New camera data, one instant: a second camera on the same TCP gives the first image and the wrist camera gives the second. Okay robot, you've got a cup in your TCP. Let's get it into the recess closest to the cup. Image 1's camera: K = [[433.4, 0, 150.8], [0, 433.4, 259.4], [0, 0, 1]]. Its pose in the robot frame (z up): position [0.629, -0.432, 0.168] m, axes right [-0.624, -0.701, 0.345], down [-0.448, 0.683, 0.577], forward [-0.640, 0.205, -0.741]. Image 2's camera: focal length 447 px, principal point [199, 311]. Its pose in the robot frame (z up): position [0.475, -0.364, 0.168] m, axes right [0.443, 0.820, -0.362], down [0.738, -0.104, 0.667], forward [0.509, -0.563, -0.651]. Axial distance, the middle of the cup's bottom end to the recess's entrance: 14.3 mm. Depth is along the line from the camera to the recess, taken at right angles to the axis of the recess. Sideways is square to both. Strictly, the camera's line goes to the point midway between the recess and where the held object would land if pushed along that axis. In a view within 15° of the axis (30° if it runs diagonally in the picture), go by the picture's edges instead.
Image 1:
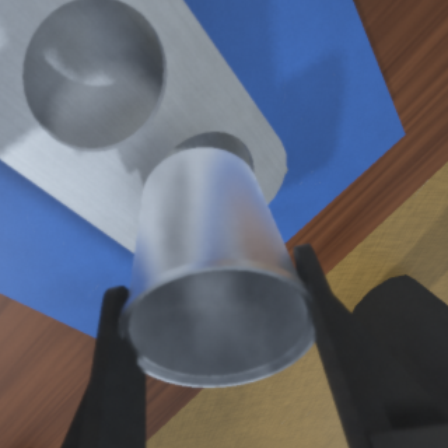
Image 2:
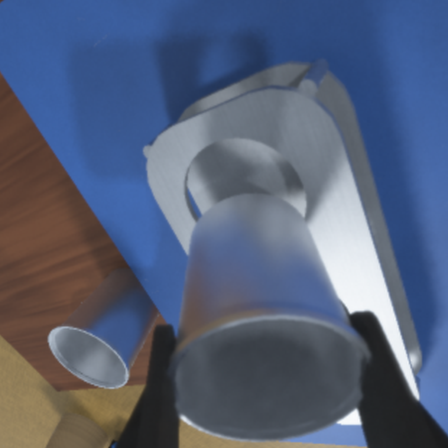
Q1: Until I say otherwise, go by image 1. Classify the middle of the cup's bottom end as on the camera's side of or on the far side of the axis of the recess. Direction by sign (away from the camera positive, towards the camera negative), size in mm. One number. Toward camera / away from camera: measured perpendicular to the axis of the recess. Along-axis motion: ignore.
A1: -9

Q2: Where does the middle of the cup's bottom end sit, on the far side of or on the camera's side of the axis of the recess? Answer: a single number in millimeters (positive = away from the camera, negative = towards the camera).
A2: -9

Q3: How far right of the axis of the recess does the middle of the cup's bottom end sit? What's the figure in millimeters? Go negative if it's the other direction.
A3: -3
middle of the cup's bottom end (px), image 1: [199, 199]
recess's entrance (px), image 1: [203, 187]
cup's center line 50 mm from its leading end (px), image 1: [216, 322]
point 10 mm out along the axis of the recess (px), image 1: [215, 201]
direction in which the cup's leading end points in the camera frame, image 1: [0.00, -0.70, 0.72]
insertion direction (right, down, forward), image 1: [-0.35, -0.58, 0.74]
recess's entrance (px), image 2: [242, 200]
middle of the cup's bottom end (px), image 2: [249, 246]
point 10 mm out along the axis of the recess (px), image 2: [232, 216]
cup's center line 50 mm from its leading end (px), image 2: [265, 374]
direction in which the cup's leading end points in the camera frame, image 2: [0.00, -0.70, 0.72]
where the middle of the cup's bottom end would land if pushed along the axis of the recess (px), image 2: [261, 222]
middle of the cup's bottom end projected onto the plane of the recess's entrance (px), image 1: [182, 179]

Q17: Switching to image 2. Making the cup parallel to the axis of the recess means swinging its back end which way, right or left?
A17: left

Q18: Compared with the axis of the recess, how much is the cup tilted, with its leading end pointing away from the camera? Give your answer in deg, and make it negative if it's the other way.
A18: 9

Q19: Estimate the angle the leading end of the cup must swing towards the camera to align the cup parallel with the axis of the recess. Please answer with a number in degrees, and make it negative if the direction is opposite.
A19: 9
